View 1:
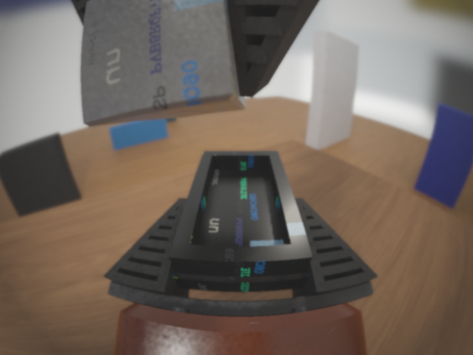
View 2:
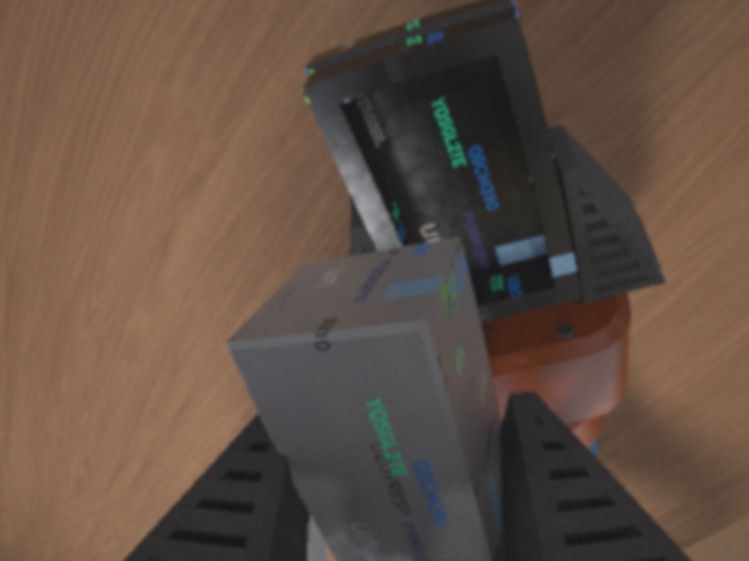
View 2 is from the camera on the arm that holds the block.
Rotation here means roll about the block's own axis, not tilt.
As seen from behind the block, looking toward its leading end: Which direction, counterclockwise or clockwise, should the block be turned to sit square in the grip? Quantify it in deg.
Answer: 15° clockwise
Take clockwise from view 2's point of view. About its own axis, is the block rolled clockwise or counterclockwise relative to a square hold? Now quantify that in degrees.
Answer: 15° counterclockwise
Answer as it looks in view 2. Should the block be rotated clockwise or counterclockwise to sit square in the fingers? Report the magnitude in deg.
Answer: 15° clockwise
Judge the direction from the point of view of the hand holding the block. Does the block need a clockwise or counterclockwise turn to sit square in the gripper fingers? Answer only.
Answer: clockwise
